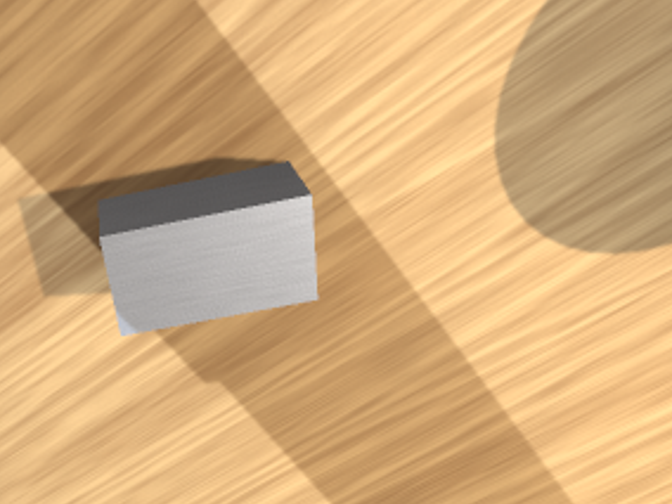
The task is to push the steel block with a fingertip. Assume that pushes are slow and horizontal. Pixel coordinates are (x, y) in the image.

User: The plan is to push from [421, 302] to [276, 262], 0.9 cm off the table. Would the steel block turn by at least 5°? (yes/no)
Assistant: no
